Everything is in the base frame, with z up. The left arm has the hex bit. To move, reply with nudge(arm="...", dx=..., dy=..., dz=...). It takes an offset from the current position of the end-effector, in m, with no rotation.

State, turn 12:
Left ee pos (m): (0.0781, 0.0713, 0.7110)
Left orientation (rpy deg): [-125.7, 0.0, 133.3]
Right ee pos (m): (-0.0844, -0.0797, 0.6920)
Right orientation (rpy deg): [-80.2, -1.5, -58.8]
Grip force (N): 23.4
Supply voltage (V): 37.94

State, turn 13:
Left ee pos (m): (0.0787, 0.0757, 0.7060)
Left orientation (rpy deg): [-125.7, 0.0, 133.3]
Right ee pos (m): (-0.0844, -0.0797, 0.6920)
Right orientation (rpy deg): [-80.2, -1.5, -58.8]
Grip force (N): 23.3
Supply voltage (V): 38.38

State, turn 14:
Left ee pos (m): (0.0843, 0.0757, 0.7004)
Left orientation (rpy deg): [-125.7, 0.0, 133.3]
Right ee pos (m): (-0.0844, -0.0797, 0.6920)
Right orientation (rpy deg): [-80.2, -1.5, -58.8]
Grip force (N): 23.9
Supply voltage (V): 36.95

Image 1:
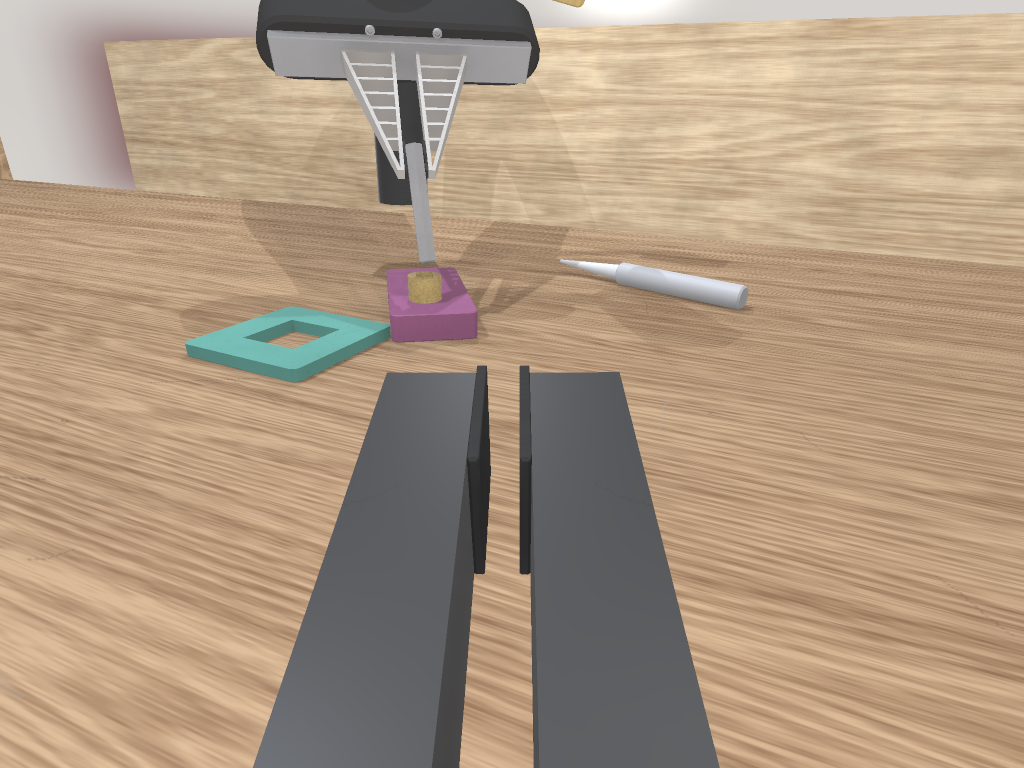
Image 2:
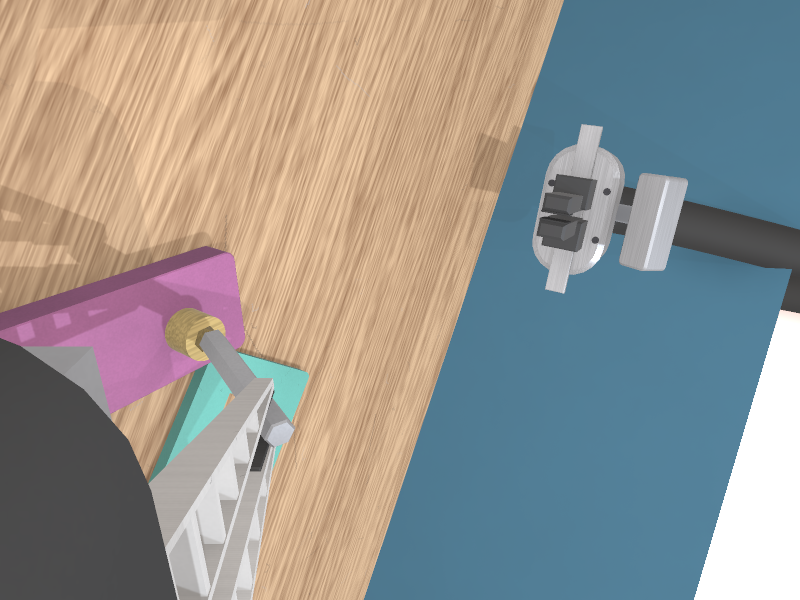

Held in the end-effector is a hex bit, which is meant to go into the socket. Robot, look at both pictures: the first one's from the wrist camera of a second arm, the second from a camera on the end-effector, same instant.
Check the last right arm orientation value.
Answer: [-80.2, -1.5, -58.8]
